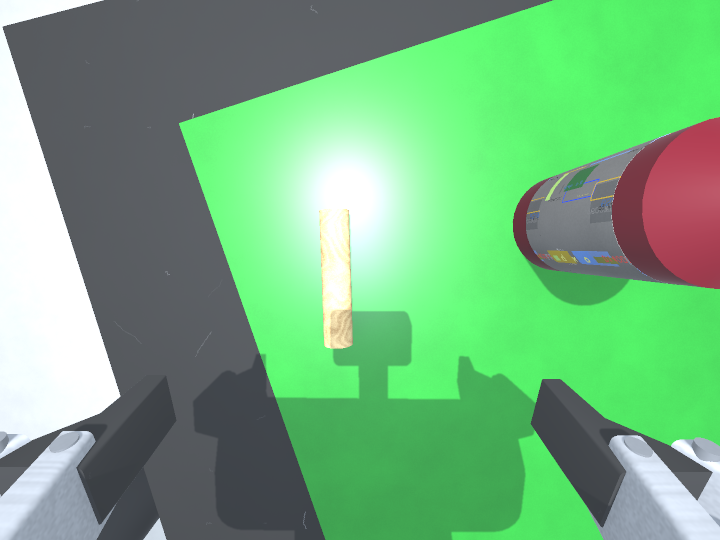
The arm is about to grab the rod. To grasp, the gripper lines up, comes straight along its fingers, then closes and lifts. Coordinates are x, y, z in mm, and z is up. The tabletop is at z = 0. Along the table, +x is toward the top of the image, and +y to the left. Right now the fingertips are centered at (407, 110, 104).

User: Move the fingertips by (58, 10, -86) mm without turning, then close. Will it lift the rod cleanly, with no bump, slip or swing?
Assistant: No

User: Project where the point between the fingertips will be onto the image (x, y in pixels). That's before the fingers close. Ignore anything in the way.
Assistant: (337, 225)
